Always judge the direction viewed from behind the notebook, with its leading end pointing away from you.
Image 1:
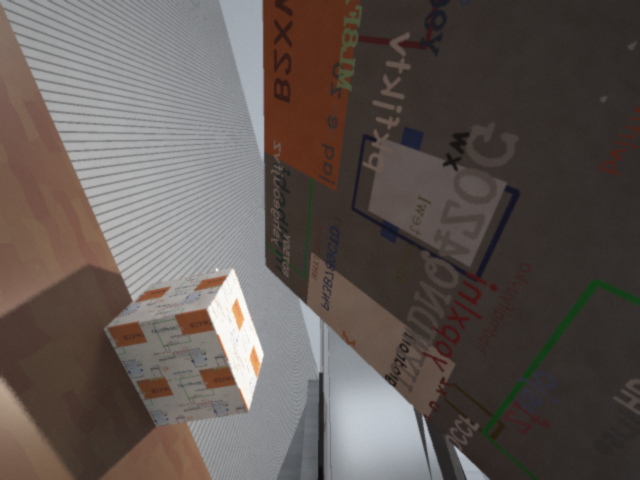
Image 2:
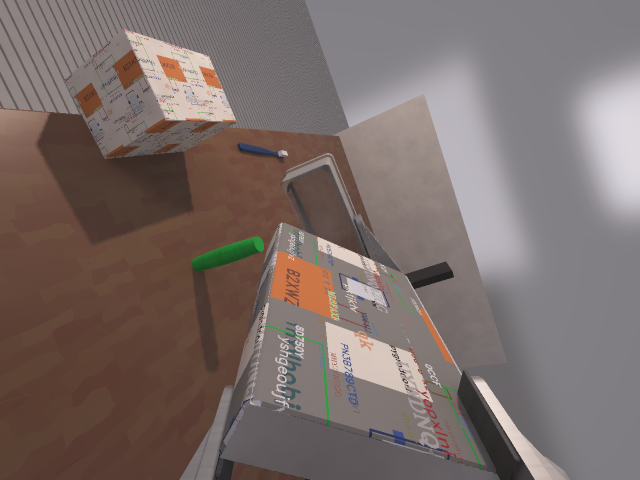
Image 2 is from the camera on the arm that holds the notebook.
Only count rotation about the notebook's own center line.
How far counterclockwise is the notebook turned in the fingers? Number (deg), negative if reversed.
-26

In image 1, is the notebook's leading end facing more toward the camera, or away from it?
away
